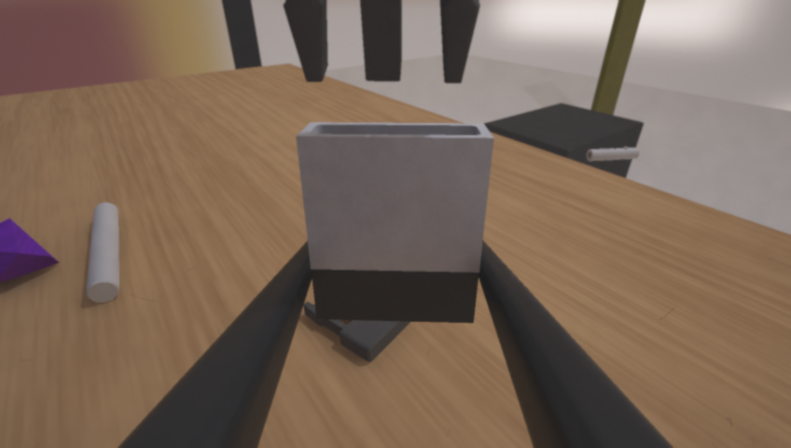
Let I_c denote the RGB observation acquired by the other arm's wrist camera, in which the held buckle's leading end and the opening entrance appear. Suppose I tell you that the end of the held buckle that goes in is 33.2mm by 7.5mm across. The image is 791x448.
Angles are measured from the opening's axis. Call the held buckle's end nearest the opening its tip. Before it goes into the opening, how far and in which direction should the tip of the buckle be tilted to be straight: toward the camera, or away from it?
21° toward the camera
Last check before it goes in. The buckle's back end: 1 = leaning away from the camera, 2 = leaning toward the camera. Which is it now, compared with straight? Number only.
2
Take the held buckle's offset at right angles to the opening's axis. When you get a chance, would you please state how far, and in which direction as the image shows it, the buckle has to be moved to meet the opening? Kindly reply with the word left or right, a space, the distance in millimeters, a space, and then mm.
right 2.2 mm
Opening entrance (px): (395, 129)
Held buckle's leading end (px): (384, 73)
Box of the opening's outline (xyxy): [307, 124, 482, 135]
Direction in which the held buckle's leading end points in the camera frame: [0.01, 0.67, 0.74]
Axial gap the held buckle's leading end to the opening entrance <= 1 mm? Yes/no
No
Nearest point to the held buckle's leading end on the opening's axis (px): (395, 73)
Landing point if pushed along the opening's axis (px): (384, 128)
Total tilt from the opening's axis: 21°
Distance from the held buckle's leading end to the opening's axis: 2.4 mm
